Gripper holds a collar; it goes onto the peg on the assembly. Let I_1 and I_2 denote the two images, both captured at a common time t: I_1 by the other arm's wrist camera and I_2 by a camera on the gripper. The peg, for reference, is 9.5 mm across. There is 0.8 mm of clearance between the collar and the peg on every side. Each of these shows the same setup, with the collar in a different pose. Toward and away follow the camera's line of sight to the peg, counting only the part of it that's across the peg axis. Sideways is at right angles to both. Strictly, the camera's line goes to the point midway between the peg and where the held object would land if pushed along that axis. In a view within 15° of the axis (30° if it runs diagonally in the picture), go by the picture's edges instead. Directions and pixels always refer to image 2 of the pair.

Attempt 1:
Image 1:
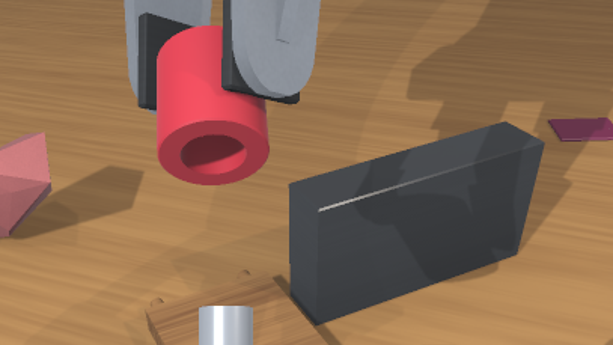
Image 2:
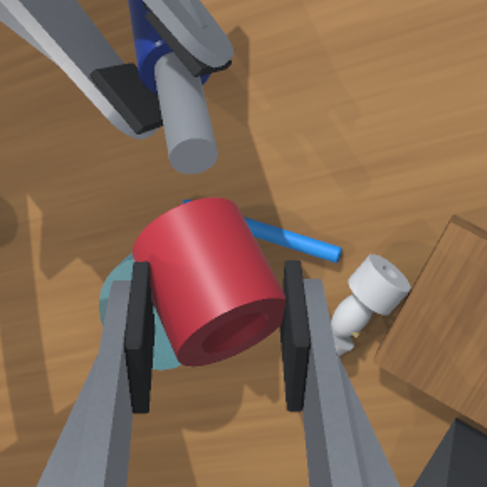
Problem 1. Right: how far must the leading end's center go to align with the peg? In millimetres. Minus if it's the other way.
3.8

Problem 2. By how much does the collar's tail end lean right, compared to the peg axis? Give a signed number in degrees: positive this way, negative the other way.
14
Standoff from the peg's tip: 25.0 mm

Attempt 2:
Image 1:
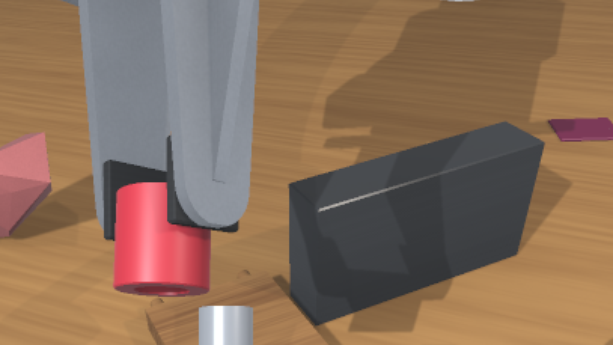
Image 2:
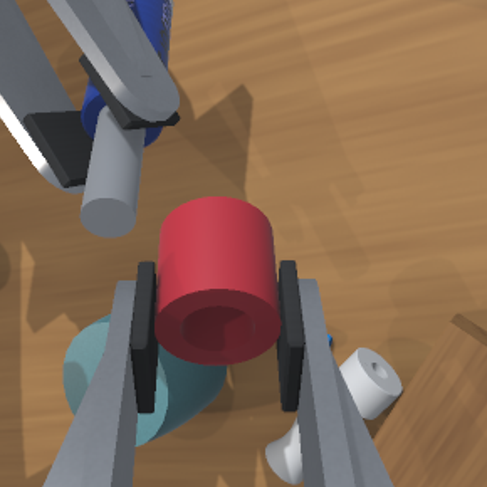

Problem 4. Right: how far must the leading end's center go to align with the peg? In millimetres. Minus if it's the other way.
-18.4

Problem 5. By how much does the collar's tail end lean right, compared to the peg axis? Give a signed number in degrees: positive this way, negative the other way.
0
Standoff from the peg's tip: 4.7 mm

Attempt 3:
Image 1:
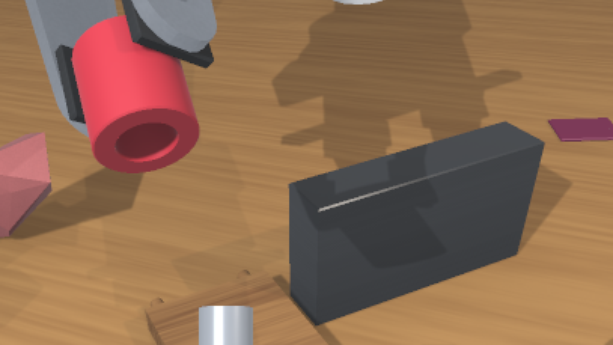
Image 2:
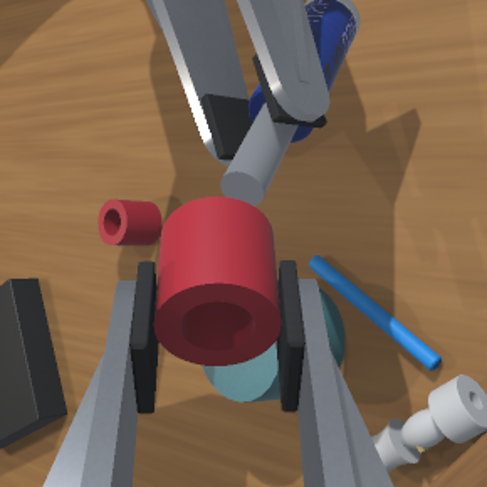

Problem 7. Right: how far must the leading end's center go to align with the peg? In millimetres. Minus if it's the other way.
-0.1

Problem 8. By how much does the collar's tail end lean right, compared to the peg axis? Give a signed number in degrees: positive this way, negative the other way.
19
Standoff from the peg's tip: 28.0 mm
